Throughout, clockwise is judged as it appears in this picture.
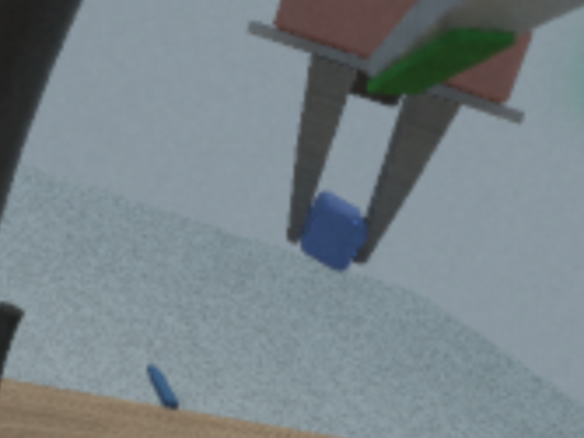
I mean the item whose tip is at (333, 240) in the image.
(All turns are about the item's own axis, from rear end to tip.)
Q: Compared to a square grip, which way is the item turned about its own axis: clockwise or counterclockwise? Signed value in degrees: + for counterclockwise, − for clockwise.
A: -12
